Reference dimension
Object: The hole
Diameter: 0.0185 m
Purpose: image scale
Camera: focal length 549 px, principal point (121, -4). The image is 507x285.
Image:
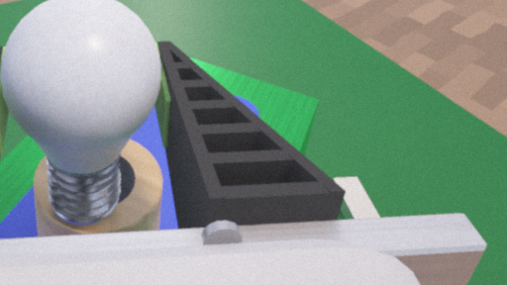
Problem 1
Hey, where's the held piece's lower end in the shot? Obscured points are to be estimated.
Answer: (84, 196)

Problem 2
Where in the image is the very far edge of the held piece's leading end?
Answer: (84, 170)

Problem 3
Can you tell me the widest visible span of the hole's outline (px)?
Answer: 74

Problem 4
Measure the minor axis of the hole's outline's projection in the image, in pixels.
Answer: 58

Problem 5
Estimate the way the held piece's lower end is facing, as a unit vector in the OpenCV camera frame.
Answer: [-0.02, 0.86, 0.50]

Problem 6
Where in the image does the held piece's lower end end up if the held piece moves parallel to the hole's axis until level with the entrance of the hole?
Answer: (84, 201)

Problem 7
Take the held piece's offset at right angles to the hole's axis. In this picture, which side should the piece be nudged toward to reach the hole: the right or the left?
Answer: It should be nudged toward the right.

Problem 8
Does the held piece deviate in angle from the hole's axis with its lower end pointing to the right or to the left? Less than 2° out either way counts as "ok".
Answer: ok

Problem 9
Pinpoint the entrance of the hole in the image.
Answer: (98, 177)

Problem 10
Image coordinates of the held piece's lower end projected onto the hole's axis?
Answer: (98, 172)

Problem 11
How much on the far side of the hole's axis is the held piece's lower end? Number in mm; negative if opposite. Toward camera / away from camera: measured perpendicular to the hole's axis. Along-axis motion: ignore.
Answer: -7.1
